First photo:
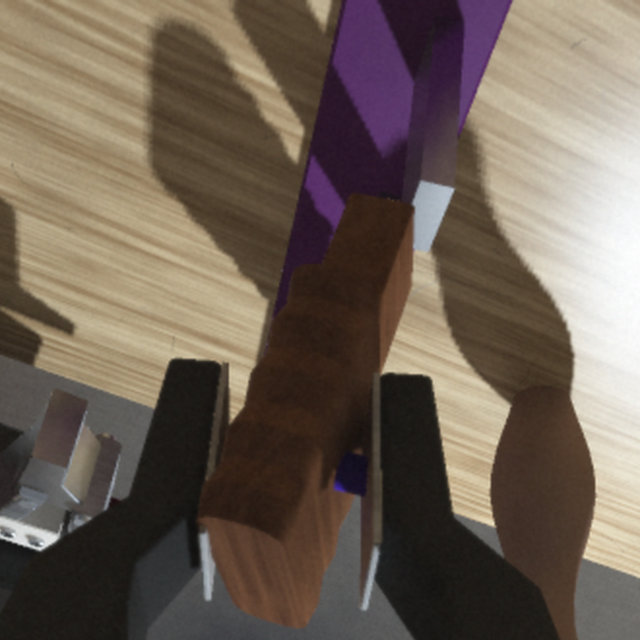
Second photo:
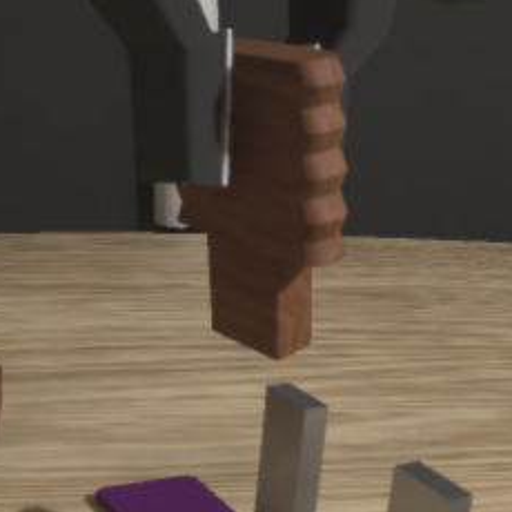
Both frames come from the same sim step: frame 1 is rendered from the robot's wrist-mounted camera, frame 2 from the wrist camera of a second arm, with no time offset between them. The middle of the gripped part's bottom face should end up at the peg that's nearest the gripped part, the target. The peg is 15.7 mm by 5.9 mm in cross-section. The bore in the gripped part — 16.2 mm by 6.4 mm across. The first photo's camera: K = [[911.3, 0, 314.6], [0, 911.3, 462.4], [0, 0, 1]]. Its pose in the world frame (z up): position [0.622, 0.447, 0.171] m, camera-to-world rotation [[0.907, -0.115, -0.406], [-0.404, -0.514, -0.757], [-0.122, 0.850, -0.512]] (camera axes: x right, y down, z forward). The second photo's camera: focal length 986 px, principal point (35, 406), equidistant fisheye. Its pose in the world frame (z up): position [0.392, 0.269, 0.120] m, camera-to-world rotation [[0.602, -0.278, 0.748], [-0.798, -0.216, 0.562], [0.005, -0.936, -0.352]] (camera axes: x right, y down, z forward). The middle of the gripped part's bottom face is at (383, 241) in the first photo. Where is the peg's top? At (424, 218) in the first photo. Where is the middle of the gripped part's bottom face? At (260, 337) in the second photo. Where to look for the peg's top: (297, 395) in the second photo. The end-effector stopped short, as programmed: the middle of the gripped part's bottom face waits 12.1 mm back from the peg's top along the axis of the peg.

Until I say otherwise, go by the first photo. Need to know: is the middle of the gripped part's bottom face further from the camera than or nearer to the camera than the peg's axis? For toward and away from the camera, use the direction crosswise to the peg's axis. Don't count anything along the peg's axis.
nearer

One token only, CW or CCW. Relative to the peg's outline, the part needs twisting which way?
CW

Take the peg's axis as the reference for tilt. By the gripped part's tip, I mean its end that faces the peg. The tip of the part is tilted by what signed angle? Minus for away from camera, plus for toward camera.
+5°

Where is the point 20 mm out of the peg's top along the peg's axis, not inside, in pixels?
(417, 304)

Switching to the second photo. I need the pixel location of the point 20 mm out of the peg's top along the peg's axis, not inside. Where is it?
(305, 304)

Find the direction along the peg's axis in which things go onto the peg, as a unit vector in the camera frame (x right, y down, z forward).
[-0.01, 0.94, 0.35]

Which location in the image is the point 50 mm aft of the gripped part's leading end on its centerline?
(251, 103)

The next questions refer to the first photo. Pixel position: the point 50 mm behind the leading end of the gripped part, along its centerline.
(283, 508)

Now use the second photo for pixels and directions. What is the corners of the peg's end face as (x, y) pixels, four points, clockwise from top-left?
(266, 384), (289, 382), (328, 406), (305, 409)

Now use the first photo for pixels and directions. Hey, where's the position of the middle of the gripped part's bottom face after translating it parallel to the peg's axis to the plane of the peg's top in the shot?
(388, 189)

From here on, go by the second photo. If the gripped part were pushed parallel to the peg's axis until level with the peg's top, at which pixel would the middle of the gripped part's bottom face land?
(256, 392)

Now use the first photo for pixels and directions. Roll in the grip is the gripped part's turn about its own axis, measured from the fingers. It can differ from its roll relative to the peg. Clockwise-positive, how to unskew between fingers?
+7°
